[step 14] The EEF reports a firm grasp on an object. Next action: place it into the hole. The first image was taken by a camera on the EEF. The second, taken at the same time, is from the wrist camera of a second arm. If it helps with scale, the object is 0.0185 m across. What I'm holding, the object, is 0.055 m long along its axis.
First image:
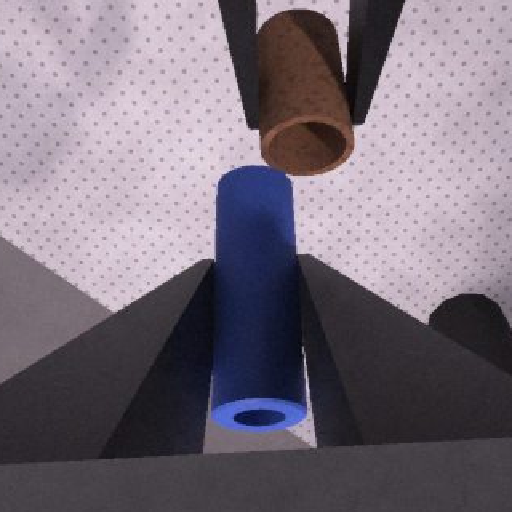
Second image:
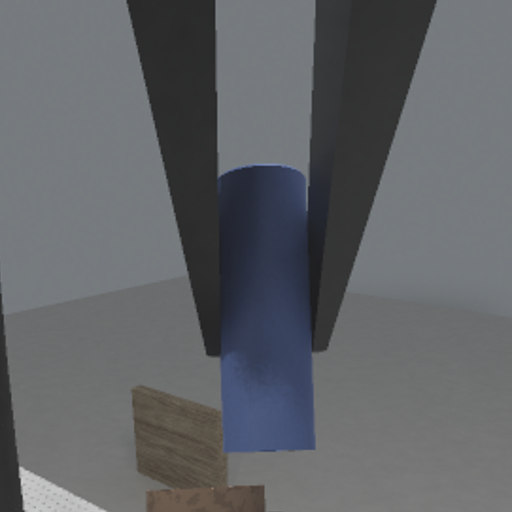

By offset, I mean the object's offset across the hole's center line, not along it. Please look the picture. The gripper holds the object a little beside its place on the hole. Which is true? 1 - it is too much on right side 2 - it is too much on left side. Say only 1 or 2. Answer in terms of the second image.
1
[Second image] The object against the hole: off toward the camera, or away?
away
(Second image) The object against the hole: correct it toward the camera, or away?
toward the camera
